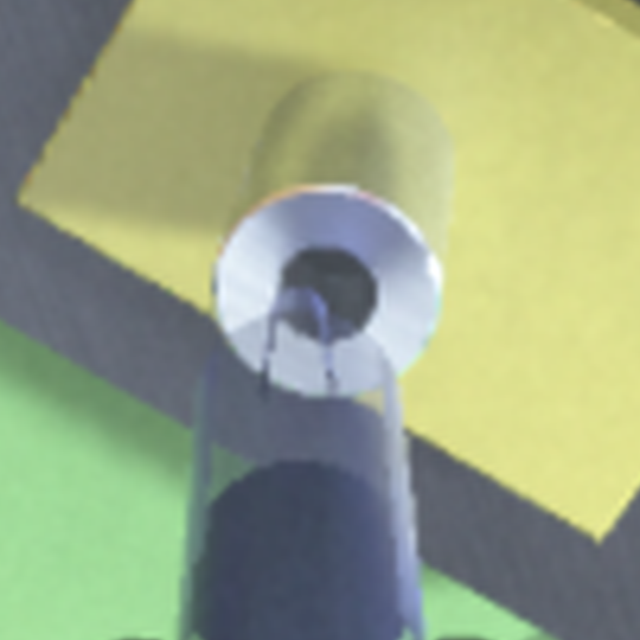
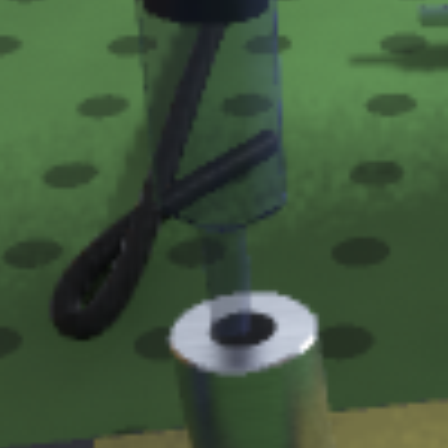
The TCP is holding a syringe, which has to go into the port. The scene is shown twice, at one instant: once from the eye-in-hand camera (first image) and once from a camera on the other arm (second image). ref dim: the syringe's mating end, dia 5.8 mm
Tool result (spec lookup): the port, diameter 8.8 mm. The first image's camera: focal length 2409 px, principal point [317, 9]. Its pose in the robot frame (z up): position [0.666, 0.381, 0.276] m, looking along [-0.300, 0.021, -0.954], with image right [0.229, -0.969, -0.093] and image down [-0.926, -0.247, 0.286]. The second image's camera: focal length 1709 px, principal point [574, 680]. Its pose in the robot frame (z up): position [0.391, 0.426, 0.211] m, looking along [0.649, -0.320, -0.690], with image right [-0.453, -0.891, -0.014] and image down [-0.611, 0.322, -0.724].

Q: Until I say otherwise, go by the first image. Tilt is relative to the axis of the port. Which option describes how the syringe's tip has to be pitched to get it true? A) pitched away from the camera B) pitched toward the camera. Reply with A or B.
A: B
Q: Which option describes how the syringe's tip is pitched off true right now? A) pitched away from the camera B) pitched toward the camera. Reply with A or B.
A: A
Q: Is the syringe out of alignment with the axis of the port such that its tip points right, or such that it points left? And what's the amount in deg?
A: left, 5.8 degrees
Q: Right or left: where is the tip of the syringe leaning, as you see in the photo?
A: left
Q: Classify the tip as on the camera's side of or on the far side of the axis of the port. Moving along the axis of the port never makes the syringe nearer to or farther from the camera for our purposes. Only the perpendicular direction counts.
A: far side
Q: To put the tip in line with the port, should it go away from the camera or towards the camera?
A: towards
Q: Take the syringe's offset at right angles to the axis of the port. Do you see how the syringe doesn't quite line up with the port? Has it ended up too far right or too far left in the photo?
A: It's ended up too far left.
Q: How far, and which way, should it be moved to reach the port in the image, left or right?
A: 2 mm right
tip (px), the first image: [297, 313]
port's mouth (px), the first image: [325, 294]
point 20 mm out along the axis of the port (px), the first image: [302, 400]
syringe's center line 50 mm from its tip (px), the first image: [300, 629]
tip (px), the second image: [230, 327]
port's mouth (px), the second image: [242, 329]
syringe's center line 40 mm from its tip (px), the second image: [206, 9]
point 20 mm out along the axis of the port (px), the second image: [218, 187]
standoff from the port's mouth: 2 mm
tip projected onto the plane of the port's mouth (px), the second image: [232, 338]
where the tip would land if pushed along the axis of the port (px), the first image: [299, 304]
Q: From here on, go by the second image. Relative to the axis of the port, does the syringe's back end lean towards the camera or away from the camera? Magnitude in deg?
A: away, 3.2 degrees
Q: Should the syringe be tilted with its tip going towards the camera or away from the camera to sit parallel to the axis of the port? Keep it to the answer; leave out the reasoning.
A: away
